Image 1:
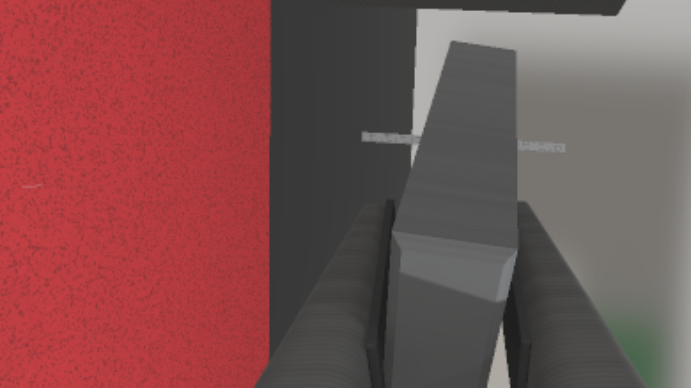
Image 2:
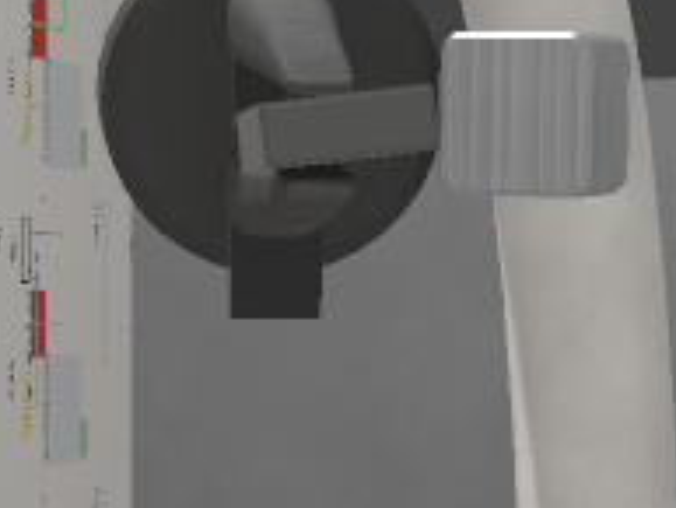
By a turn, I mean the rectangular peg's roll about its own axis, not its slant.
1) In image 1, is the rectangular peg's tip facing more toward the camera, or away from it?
away
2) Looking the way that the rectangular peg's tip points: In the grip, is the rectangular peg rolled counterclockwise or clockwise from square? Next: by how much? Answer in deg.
clockwise, 7°
